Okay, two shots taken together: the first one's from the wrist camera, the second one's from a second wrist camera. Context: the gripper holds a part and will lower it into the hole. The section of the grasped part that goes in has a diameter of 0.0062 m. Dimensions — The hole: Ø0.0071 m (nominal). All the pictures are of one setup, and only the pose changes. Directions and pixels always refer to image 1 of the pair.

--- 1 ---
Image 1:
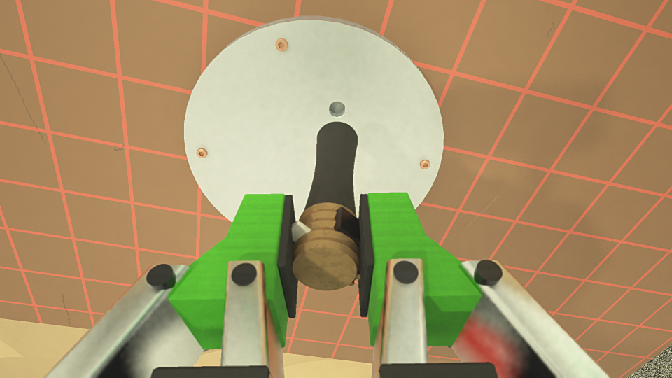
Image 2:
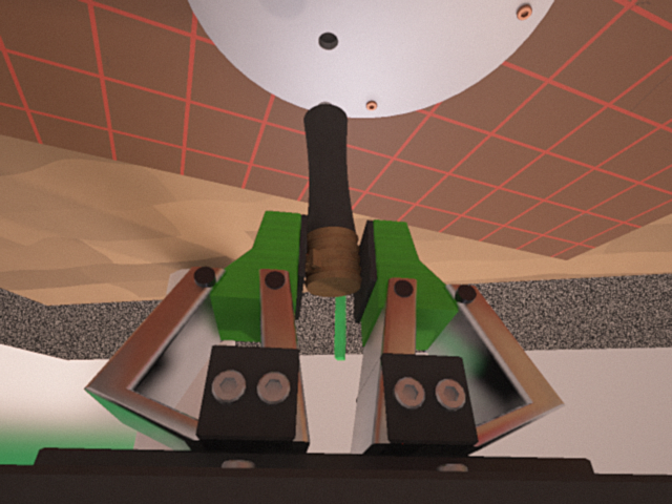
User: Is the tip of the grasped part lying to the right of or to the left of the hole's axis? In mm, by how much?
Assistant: 0 mm
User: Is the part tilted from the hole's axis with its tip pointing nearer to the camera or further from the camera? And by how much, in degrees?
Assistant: nearer, 1 degree
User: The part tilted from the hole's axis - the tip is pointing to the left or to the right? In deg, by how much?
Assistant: right, 4 degrees
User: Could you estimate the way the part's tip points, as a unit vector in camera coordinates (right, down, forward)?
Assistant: [0.05, -0.59, 0.80]

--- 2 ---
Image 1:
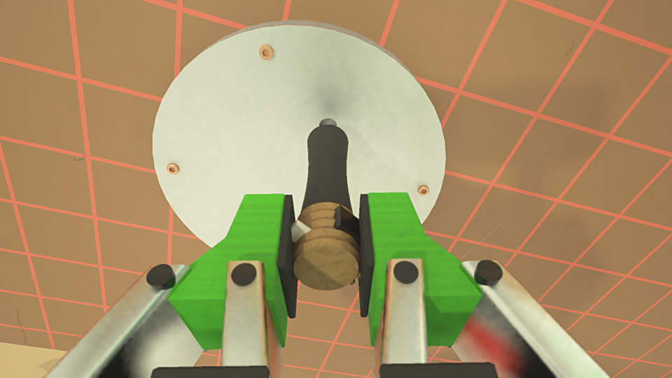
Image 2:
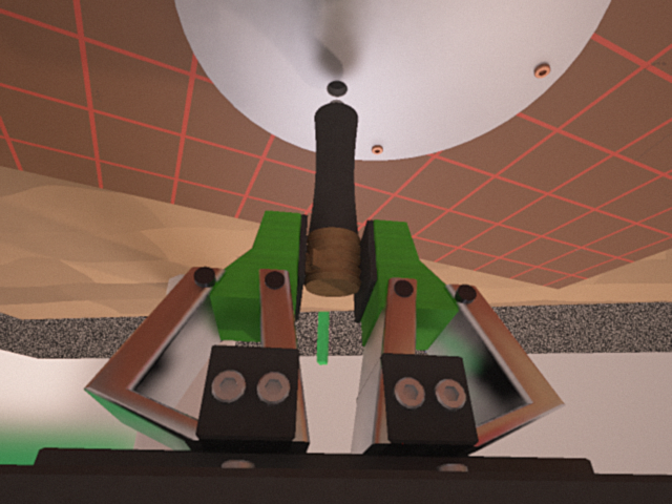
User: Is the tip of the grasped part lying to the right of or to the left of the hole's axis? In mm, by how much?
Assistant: 0 mm
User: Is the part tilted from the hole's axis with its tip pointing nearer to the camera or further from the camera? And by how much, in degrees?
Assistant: 0 degrees
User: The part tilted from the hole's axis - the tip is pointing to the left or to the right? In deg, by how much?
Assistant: 0 degrees
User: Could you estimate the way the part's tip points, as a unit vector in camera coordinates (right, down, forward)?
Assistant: [-0.01, -0.57, 0.82]

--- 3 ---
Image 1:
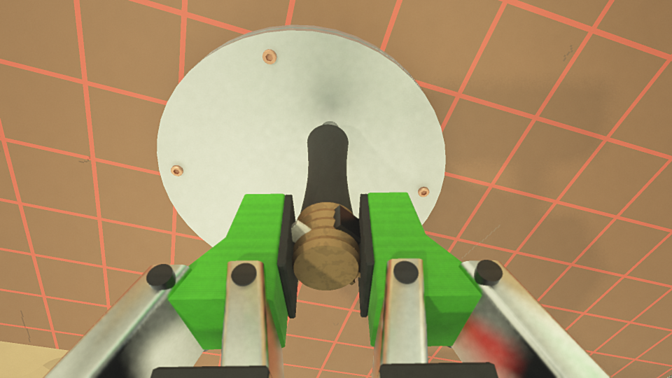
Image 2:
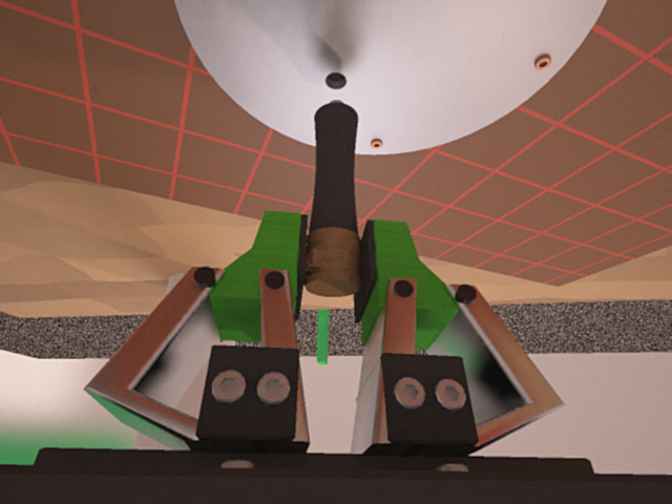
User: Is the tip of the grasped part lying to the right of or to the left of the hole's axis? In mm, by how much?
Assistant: left, 1 mm
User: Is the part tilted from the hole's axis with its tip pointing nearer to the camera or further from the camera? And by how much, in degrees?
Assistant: 0 degrees
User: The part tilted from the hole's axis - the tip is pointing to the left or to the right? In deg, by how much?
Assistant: 0 degrees
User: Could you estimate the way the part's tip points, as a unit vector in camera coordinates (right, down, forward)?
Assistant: [-0.01, -0.57, 0.82]
